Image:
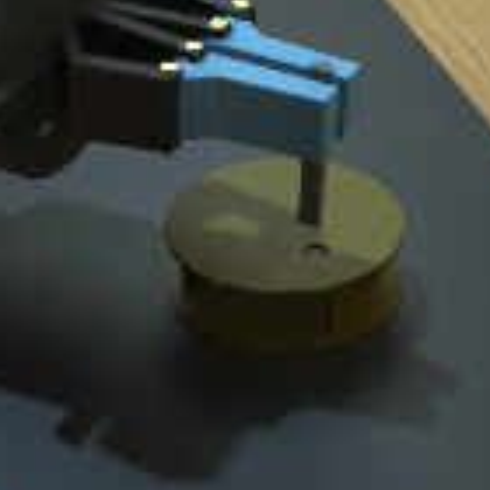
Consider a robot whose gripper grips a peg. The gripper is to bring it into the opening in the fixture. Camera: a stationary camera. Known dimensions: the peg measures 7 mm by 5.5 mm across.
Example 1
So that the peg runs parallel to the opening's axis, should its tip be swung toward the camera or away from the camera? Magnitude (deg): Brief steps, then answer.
If it were straight, the peg would be seen about 56° from end-on
It's seen about 58° from end-on
Its back end leans 58 - 56 = 2° away from the camera, so its tip points toward the camera
Answer: 2 degrees away
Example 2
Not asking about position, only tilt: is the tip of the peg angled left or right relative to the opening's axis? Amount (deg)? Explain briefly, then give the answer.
Tip at [309, 222]
50 mm back along its center line: [321, 68]
If it were straight, that would be at [309, 71]
The difference has a component of 12.0 px right
At about 3.62 px/mm, that's 12.0 / 3.62 = 3.3 mm
Its back end leans asin(3.3 / 50) = 4° that way, so its tip points left
Answer: 4 degrees left
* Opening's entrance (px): [315, 251]
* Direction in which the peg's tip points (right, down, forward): [-0.05, 0.81, 0.58]
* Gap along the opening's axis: 11.4 mm
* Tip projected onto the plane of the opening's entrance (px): [309, 254]
